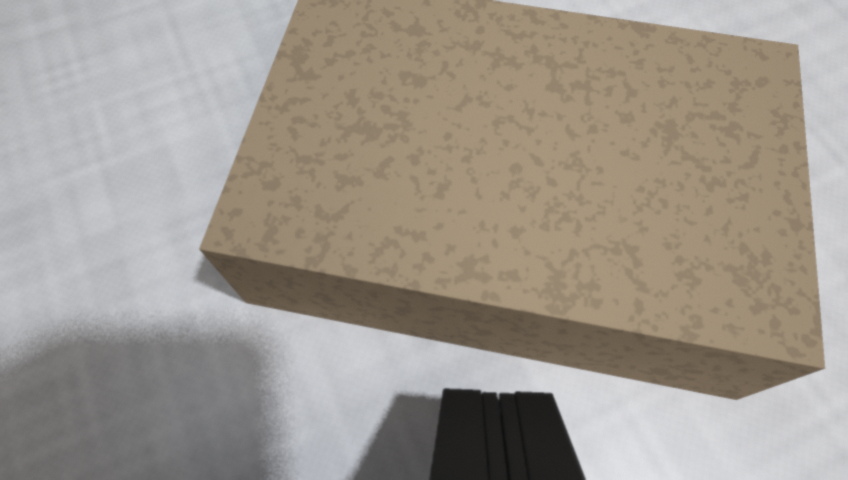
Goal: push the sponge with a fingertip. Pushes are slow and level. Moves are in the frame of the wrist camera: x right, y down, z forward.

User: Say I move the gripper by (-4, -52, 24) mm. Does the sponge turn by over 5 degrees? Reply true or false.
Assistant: true
